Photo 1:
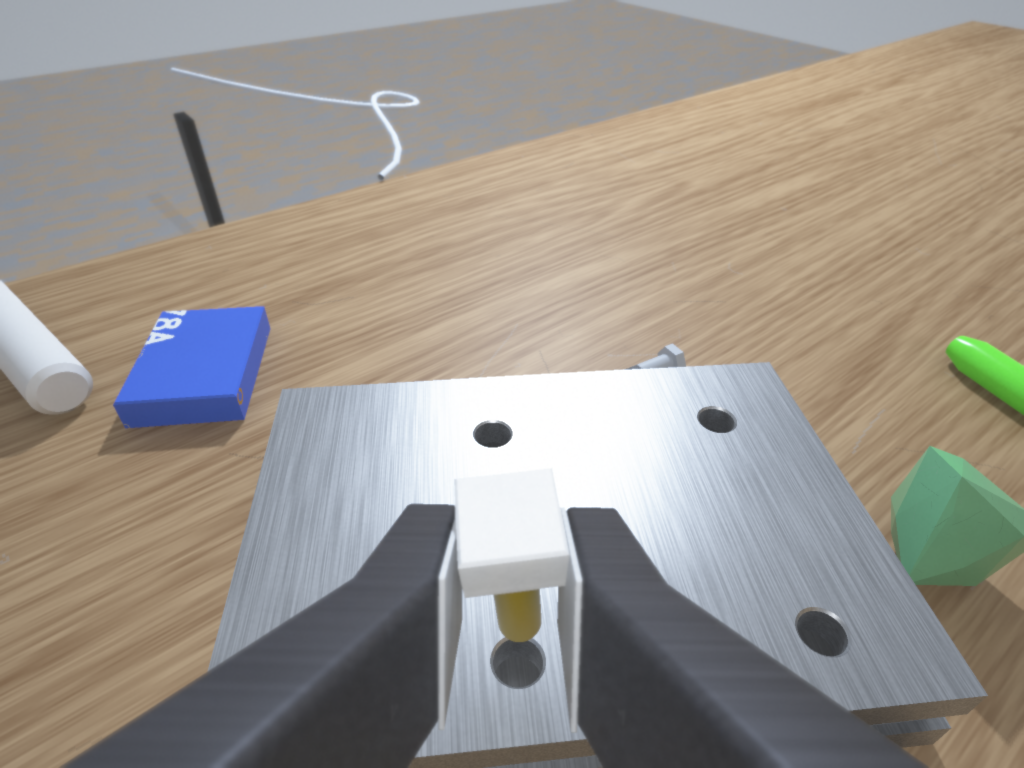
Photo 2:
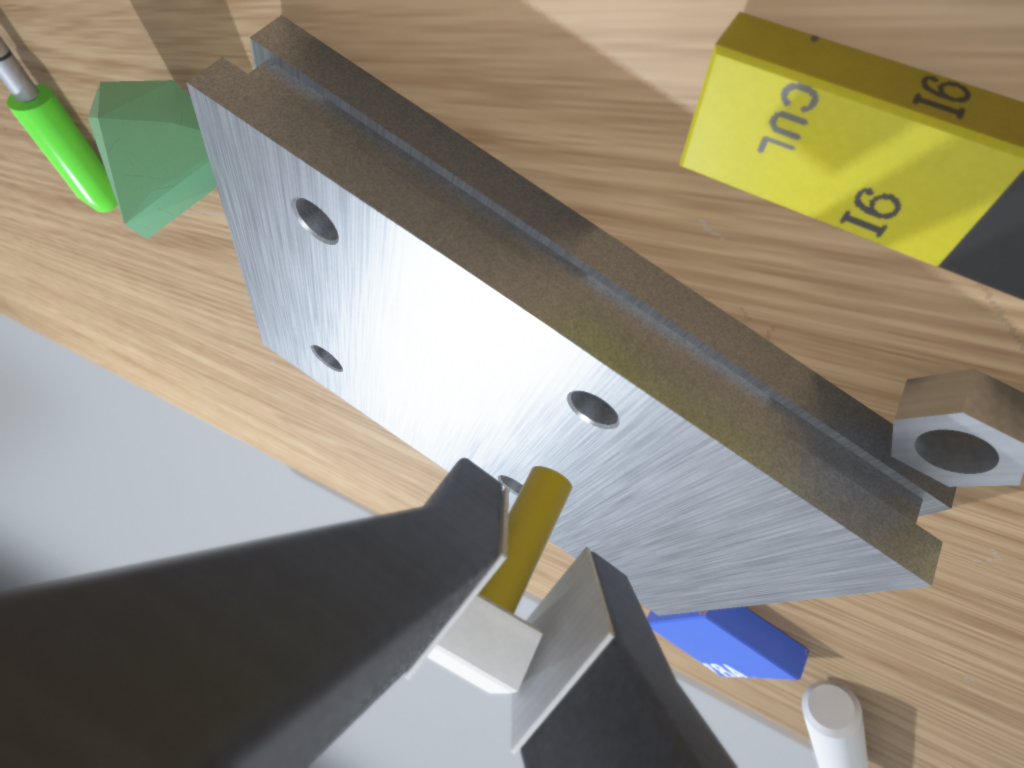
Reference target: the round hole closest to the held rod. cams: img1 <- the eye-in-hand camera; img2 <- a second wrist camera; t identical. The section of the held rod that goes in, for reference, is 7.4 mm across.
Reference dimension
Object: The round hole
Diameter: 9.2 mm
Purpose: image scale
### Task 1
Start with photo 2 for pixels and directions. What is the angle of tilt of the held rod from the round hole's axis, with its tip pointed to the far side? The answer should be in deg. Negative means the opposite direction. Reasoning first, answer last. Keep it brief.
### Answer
If it were straight, the held rod would be seen about 69° from end-on
It's seen about 67° from end-on
Its back end leans 69 - 67 = 2° to the near side, so its tip points to the far side
So: 2
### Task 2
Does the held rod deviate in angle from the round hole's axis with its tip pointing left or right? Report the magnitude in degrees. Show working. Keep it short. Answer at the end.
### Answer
Tip at (551, 479)
30 mm back along its center line: (464, 657)
If it were straight, that would be at (448, 649)
The difference has a component of 17.9 px right
At about 7.18 px/mm, that's 17.9 / 7.18 = 2.5 mm
Its back end leans asin(2.5 / 30) = 5° that way, so its tip points left
So: 5 degrees left
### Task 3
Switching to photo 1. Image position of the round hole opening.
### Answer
(518, 660)
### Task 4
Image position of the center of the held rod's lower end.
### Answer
(519, 620)
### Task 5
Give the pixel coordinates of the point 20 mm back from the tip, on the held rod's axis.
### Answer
(513, 558)
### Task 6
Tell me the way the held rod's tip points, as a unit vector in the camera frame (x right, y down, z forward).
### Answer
[0.05, 0.72, 0.69]
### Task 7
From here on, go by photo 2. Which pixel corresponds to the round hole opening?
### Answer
(592, 410)
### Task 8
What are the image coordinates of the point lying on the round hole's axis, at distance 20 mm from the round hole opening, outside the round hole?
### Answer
(535, 504)
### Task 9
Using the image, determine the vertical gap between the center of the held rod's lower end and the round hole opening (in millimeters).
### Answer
15.0
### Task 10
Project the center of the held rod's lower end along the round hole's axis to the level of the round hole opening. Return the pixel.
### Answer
(593, 409)
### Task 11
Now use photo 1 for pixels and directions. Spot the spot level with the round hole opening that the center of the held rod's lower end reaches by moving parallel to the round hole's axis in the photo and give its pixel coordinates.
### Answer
(517, 662)
